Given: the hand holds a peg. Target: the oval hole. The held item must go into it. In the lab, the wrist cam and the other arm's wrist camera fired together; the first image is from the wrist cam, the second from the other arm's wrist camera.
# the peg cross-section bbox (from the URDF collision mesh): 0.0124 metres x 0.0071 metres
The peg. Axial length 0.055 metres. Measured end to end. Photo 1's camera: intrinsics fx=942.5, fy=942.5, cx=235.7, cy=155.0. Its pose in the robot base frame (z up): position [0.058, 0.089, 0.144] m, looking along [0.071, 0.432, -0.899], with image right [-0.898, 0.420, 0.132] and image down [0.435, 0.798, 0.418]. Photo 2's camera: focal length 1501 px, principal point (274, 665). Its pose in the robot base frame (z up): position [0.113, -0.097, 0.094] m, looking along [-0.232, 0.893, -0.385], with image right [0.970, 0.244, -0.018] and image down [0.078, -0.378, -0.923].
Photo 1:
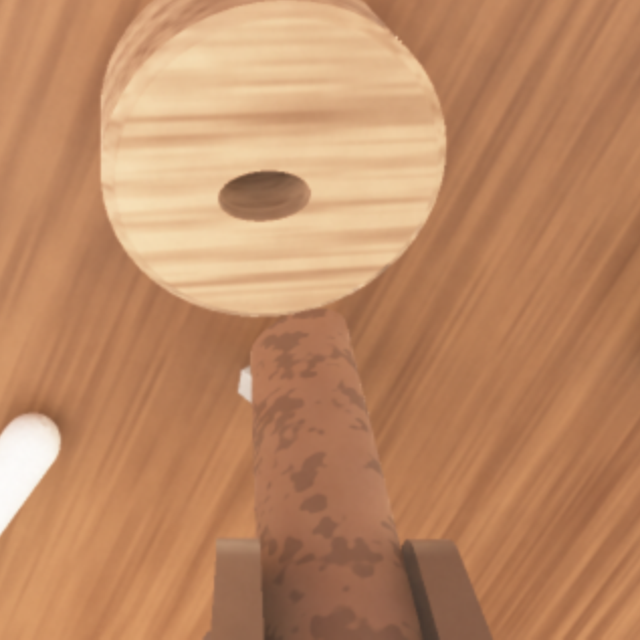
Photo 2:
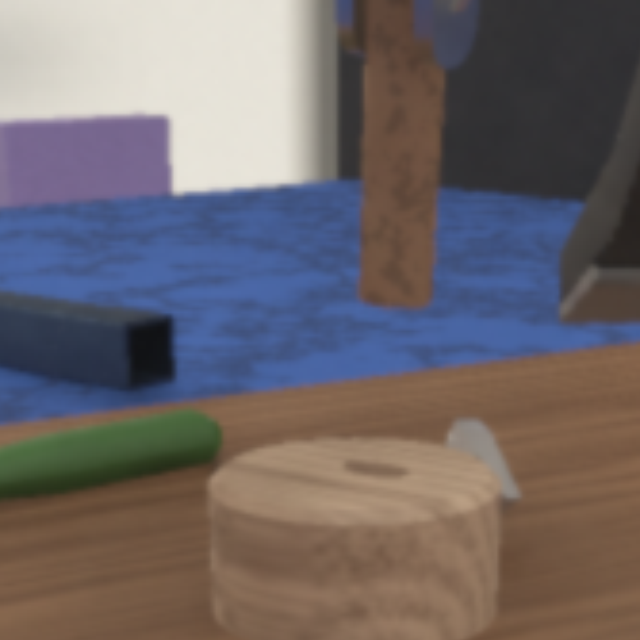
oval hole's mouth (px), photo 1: (264, 196)
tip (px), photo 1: (297, 339)
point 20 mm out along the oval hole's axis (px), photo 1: (290, 269)
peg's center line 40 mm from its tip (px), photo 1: (329, 580)
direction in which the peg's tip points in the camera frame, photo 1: [0.00, -0.29, 0.96]
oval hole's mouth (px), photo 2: (374, 468)
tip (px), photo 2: (395, 302)
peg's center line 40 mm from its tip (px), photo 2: (405, 51)
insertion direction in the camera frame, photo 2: [0.02, 0.92, 0.39]
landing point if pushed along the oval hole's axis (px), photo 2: (392, 463)
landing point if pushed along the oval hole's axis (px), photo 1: (261, 226)

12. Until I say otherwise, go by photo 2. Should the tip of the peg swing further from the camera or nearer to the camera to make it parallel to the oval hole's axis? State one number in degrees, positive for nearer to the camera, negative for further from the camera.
11

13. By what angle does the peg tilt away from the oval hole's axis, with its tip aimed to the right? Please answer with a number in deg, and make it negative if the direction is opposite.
-1

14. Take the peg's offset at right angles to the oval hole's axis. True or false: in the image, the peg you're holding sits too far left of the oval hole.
False

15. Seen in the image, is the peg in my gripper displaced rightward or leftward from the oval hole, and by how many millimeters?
Rightward, 3 mm

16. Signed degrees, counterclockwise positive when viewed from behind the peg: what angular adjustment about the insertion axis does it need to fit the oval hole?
-29

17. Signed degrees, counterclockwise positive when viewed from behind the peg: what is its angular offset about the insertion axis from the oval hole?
+29

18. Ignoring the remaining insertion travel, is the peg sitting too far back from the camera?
Yes.

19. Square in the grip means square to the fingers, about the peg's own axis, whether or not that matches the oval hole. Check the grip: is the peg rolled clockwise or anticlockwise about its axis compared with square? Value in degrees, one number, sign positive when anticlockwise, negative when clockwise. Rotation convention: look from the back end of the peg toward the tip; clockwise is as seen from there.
29

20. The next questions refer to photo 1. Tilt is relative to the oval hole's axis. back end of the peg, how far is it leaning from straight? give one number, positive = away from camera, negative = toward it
-10°

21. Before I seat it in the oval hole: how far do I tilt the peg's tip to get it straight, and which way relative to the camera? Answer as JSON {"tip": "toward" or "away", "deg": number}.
{"tip": "toward", "deg": 10}

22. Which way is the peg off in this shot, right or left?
It's off to the left.

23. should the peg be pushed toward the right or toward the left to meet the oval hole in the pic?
toward the right
